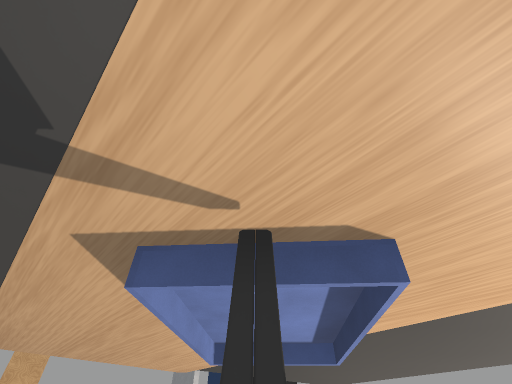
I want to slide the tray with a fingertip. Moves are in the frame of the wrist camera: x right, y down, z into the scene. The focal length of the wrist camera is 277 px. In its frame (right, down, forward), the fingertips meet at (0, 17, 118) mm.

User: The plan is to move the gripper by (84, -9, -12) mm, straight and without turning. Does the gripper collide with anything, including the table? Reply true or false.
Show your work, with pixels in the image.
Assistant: Path of the gripper's tip: (255, 232) to (474, 213)
Height above the table: 10 mm to 10 mm
Nothing is in the way.
Answer: false

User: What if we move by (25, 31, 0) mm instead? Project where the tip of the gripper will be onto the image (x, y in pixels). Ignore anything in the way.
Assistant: (313, 306)

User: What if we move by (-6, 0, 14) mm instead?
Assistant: (243, 228)

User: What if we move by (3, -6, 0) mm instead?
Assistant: (261, 217)

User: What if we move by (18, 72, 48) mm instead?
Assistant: (285, 340)
